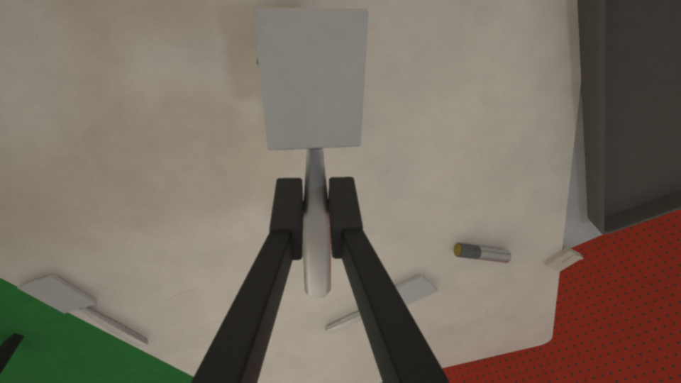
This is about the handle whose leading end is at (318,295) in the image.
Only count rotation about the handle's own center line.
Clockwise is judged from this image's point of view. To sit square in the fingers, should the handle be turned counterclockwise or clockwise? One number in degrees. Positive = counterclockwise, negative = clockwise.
-5
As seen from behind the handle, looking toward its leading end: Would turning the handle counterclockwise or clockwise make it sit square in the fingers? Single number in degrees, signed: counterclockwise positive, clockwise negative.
-5
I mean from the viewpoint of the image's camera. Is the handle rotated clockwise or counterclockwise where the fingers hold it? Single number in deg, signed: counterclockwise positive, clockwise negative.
5
